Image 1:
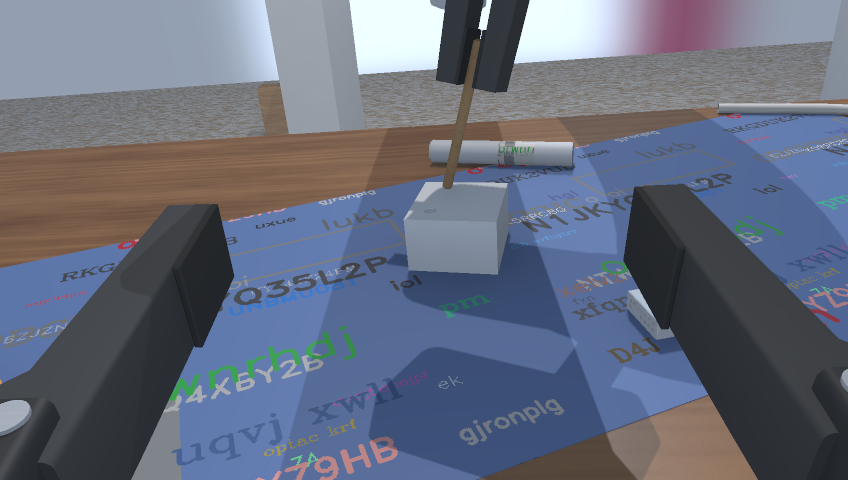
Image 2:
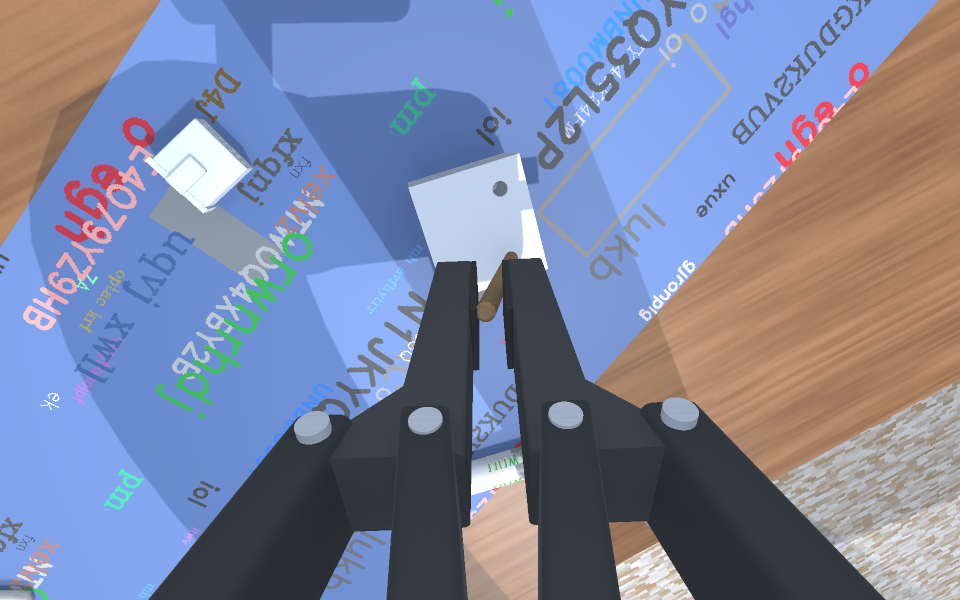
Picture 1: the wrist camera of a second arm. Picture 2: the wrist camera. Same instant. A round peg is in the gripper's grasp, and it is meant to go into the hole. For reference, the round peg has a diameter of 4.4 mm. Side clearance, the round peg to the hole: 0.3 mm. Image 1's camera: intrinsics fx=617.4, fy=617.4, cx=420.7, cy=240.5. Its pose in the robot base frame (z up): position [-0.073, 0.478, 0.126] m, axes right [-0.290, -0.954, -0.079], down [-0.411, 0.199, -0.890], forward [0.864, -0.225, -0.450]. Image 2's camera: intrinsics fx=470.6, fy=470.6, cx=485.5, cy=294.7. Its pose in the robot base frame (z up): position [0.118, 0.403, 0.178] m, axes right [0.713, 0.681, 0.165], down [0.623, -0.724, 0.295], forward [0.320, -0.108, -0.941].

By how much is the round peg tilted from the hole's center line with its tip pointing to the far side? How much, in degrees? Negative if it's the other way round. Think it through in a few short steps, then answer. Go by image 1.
If it were straight, the round peg would be seen about 68° from end-on
It's seen about 58° from end-on
Its tail end leans 68 - 58 = 10° to the near side, so its tip points to the far side
=> 10

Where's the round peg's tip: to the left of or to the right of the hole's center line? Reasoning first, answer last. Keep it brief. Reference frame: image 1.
Tip at (446, 187), hole at (430, 210)
Gap along the axis ≈ 0.9 mm
Pushed straight in, it lands at (447, 189)
Its miss has a component of 18.3 px right
Scale that way ≈ 2.36 px/mm
Offset = 18.3 / 2.36 = 7.8 mm
=> right

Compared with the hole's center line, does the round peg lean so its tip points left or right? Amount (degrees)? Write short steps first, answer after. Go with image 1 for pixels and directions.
Tip at (446, 187)
50 mm back along its center line: (470, 80)
If it were straight, that would be at (439, 72)
The difference has a component of 29.6 px right
At about 2.52 px/mm, that's 29.6 / 2.52 = 11.7 mm
Its tail end leans asin(11.7 / 50) = 14° that way, so its tip points left
=> 14 deg left

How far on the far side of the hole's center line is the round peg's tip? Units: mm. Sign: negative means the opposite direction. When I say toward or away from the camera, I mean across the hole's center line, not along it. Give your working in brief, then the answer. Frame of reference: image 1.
Image 1: tip at (446, 187), hole at (430, 210)
Image 2: tip at (511, 257), hole at (500, 188)
Let g be the gap along the axis, d the offset away from image 1's camera, and s the offset to the right in image 1
s ≈ 7.8 mm
In image 1 it looks 9.6 mm out along the axis: 0.91 g + 0.41 d - 0.01 s = 9.6
In image 2 it looks 12.4 mm out along the axis: 0.21 g + 0.77 d - 0.6 s = 12.4
Solving: g = 0.7 mm, d = 22.0 mm
=> 22.0
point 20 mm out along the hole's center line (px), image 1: (426, 164)
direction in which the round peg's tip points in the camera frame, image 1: [-0.16, 0.78, 0.60]
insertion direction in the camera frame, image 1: [0.08, 0.89, 0.45]
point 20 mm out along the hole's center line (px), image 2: (513, 194)
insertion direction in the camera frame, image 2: [-0.16, -0.29, 0.94]
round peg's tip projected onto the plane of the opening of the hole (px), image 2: (511, 256)

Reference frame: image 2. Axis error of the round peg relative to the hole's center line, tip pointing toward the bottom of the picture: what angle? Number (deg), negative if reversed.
3

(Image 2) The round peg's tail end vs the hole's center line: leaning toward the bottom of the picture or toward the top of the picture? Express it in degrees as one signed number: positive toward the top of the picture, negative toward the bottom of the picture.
3

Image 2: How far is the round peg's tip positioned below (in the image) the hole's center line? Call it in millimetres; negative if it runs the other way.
22.8

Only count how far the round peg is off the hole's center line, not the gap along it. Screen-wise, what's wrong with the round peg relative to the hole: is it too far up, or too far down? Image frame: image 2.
It's too far down on the screen.
